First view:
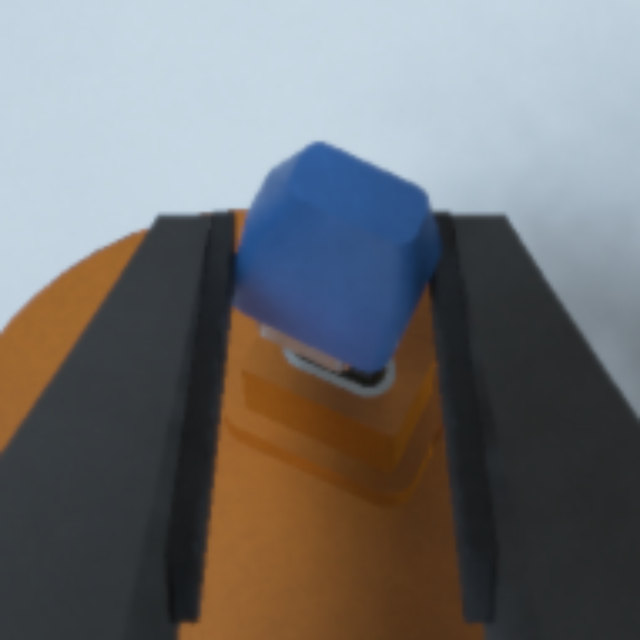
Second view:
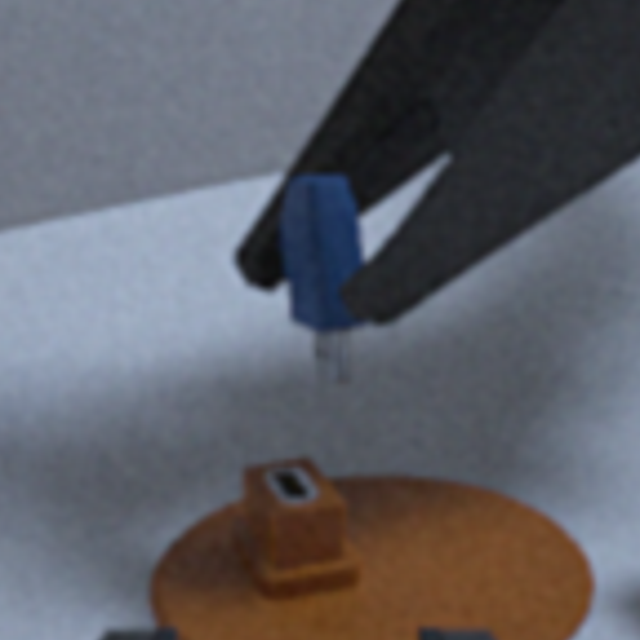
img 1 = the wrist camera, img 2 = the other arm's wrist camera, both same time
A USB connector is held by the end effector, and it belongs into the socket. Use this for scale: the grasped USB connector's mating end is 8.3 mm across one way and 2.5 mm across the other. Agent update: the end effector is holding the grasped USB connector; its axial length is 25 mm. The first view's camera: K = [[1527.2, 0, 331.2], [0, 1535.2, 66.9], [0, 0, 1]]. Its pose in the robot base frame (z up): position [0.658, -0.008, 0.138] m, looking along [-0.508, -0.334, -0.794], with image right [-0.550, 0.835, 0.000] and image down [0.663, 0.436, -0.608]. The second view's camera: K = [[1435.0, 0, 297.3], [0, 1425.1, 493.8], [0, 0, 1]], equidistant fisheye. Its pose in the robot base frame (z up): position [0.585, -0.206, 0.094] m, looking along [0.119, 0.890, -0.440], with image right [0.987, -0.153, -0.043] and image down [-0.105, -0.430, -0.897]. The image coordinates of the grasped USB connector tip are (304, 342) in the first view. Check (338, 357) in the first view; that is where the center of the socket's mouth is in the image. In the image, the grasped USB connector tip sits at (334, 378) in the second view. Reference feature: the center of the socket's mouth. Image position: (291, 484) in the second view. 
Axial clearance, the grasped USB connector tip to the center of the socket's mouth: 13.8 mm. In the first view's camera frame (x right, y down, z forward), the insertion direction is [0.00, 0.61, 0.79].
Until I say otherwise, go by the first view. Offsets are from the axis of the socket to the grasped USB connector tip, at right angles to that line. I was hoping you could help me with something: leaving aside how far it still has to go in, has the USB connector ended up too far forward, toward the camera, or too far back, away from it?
forward
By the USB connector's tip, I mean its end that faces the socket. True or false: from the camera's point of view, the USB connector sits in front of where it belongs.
True
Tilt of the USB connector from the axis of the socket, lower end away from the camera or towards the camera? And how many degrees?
4° away
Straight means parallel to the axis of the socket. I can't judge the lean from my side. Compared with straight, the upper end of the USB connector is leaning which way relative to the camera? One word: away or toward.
toward
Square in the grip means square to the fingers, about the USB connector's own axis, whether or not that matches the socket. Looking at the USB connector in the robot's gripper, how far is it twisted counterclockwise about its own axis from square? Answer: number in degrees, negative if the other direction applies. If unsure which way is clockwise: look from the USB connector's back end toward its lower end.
-24
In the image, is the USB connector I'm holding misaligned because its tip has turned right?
No
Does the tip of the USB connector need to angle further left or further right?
Further right
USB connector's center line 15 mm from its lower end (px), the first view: (334, 260)
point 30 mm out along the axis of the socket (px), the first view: (340, 170)
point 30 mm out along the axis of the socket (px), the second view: (279, 261)
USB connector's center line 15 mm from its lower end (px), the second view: (323, 261)
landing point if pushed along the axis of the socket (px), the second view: (337, 477)
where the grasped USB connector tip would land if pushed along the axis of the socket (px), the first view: (306, 416)
